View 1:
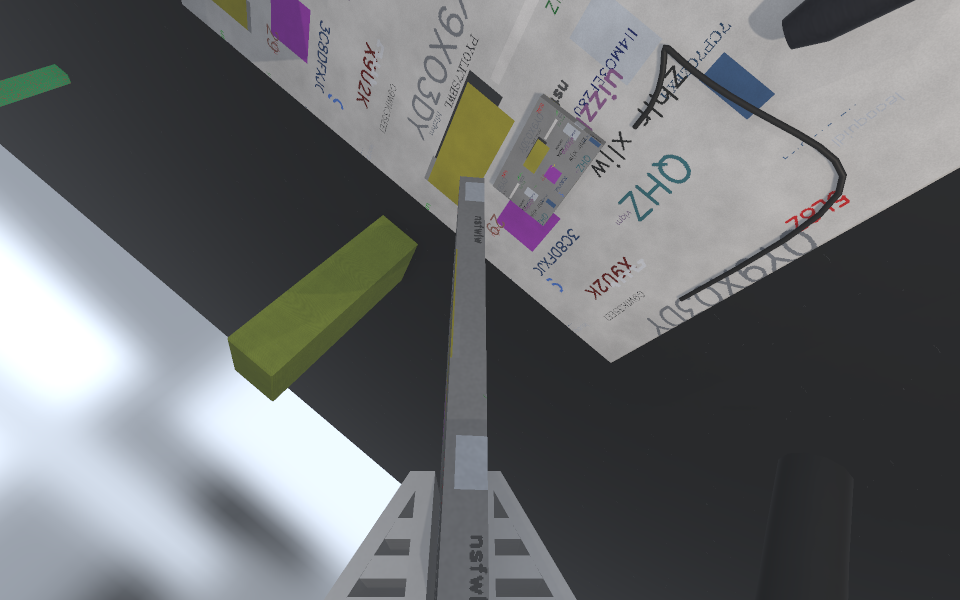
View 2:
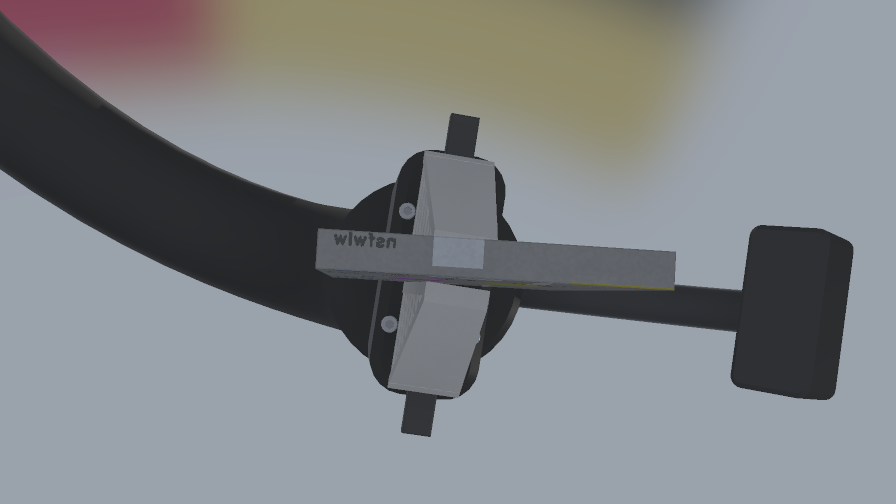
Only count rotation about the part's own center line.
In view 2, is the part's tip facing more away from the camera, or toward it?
toward
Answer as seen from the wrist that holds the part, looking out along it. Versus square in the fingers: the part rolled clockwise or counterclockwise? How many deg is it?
5° clockwise
